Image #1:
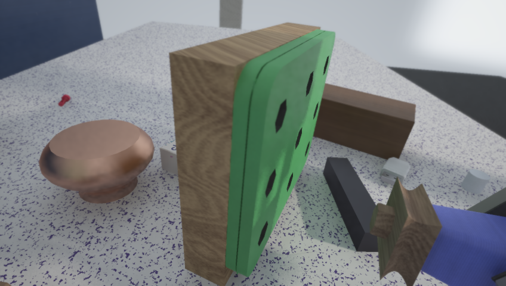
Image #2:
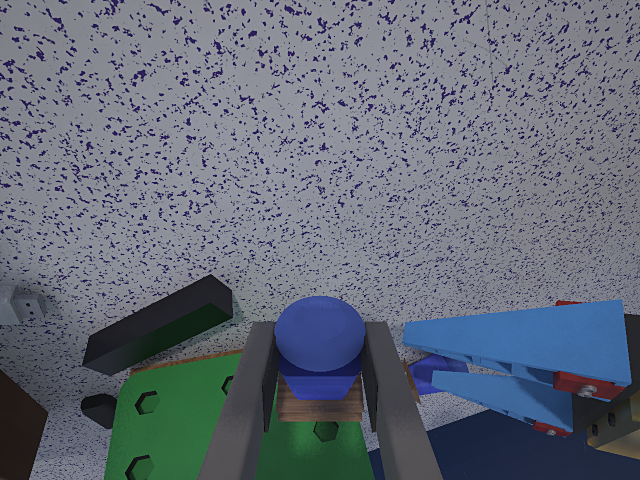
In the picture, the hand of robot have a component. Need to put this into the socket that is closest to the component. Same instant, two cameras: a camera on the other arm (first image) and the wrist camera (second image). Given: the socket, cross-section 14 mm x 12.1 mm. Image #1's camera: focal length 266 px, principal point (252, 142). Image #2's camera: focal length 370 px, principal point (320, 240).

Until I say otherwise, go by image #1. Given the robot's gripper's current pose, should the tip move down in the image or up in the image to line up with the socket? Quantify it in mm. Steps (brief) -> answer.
Tip at (373, 217), socket at (270, 183)
Gap along the axis ≈ 43.9 mm
Pushed straight in, it lands at (272, 183)
Its miss has a component of 0.7 px up in the image
Scale that way ≈ 2.24 px/mm
Offset = 0.7 / 2.24 = 0.3 mm
Final answer: Down, 0.3 mm
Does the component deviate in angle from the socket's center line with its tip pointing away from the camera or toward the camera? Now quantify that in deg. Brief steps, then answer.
If it were straight, the component would be seen about 99° from end-on
It's seen about 99° from end-on
Its rear end leans 99 - 99 = 0°
Final answer: 0°
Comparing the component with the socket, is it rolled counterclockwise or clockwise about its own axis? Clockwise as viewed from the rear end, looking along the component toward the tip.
Clockwise
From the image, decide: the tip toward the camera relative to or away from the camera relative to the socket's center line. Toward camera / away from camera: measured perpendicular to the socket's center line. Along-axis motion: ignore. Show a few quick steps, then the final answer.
Image #1: tip at (373, 217), socket at (270, 183)
Image #2: tip at (320, 392), socket at (326, 428)
Let g be the gap along the axis, d the offset away from image #1's camera, and s the offset downward in image #1
s ≈ -0.3 mm
In image #1 it looks 43.7 mm out along the axis: 0.98 g + 0.2 d = 43.7
In image #2 it looks -3.3 mm across the axis (right is positive): -0.9 d + 0.43 s = -3.3
Solving: g = 43.9 mm, d = 3.5 mm
Final answer: Away
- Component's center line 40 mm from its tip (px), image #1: (490, 257)
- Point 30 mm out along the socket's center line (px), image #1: (339, 206)
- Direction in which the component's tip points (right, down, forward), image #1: [-0.91, -0.27, 0.31]
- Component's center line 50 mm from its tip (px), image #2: (320, 334)
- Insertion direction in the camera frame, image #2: [0.00, 0.70, 0.72]
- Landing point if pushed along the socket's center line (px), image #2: (320, 425)
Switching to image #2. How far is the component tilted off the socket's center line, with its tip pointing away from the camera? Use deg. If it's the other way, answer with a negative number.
0
